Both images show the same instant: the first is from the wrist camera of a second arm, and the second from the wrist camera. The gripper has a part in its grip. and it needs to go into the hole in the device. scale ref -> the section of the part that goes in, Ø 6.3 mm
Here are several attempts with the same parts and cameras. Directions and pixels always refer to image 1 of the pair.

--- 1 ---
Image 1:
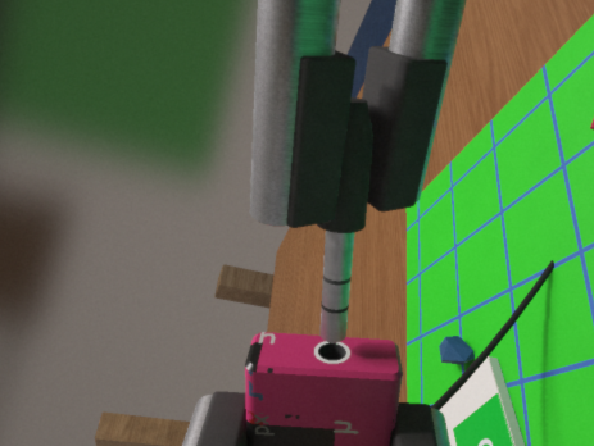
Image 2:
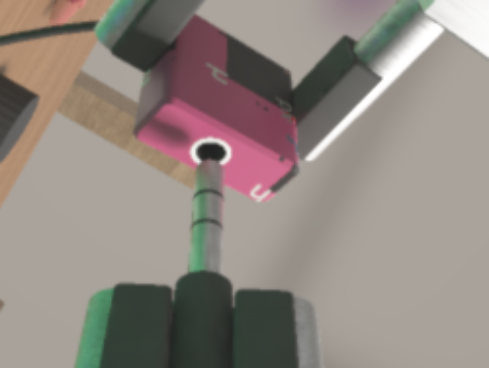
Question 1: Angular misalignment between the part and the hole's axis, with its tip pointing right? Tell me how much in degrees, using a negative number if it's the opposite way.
0.1

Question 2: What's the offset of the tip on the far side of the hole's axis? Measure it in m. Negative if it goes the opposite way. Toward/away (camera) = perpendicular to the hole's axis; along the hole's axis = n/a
0.0002
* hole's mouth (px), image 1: (332, 351)
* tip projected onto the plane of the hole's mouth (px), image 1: (331, 351)

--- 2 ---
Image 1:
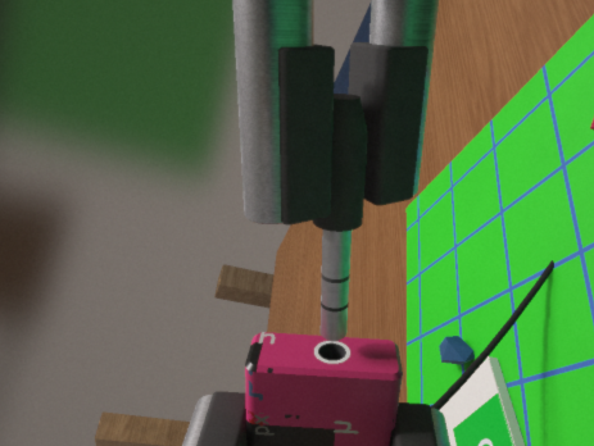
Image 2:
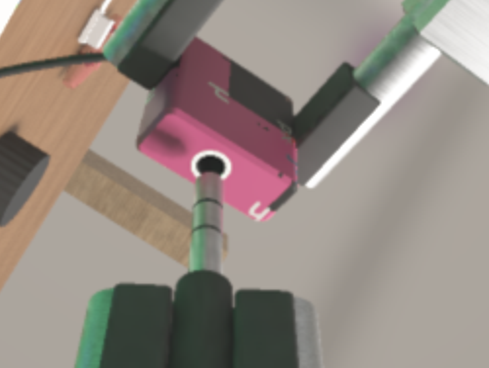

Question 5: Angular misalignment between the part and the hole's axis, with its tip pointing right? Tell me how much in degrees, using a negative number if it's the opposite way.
1.7

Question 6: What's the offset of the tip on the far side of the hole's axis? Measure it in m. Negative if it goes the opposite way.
0.0000
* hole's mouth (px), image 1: (332, 351)
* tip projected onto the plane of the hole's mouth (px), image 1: (332, 351)

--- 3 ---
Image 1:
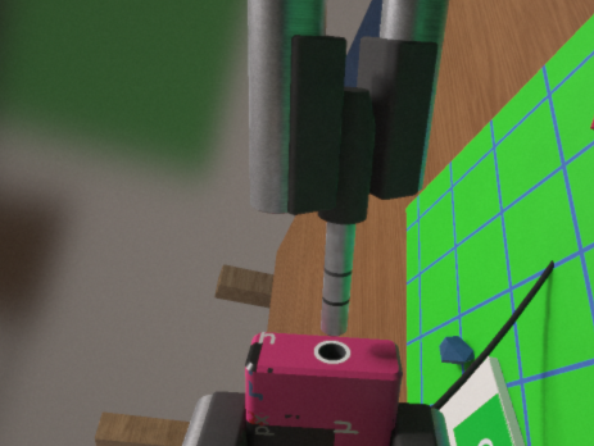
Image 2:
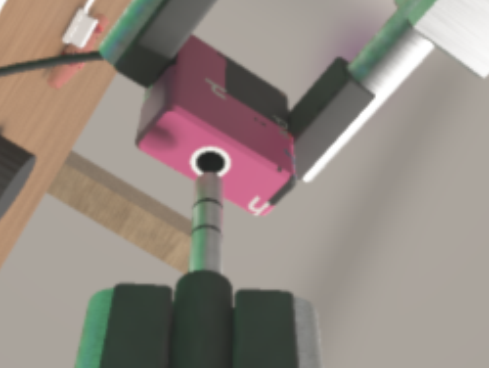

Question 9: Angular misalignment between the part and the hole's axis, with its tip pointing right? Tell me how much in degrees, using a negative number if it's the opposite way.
0.0

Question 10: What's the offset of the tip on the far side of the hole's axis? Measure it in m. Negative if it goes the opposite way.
0.0000
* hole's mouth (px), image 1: (332, 351)
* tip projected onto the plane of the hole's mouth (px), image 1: (332, 351)

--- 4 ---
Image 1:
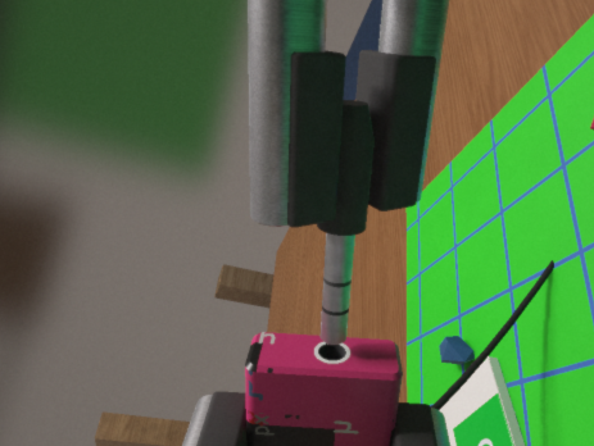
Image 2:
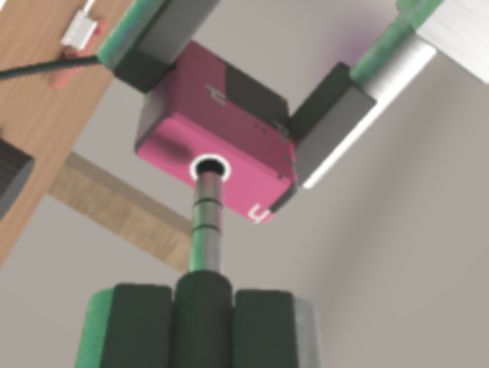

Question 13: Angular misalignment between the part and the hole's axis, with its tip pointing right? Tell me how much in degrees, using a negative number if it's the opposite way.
0.1

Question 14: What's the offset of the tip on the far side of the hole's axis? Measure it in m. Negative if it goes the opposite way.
0.0000
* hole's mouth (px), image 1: (332, 351)
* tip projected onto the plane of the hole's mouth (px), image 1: (332, 352)

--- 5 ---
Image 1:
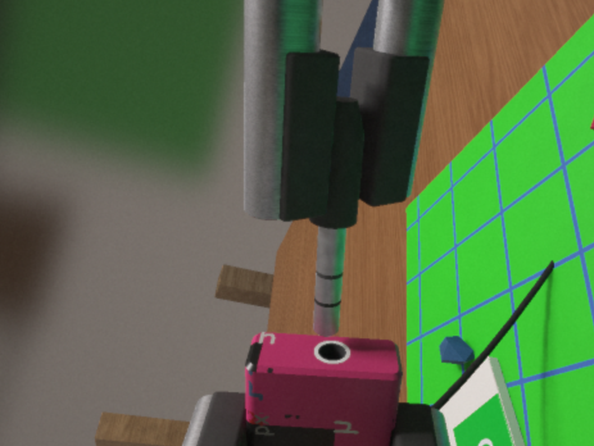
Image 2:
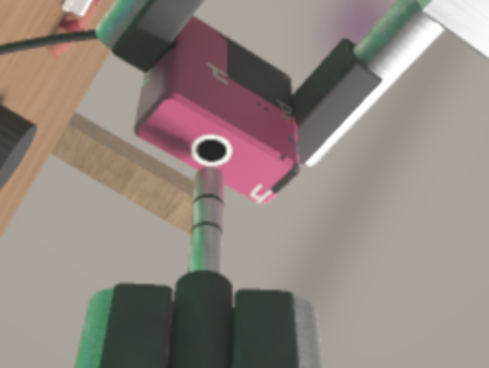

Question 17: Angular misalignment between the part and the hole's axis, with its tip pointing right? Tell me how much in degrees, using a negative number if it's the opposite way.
0.0

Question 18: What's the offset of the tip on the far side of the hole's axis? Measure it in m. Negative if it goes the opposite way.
0.0030
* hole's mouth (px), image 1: (332, 351)
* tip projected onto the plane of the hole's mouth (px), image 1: (324, 343)

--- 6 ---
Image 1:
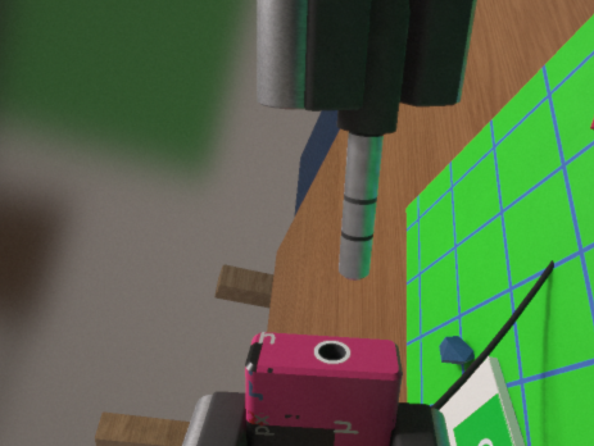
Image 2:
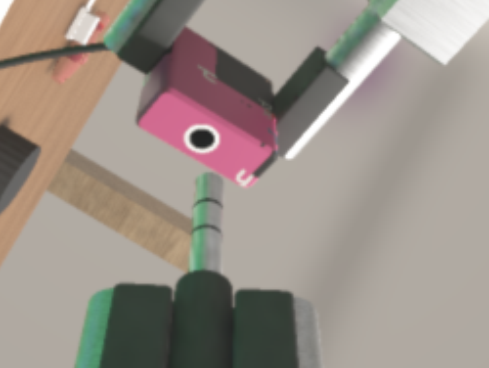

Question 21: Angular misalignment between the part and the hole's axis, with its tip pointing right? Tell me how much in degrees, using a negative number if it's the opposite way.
0.0

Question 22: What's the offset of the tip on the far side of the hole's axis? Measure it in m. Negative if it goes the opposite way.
-0.0091
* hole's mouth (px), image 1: (332, 351)
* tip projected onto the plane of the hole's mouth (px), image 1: (344, 378)
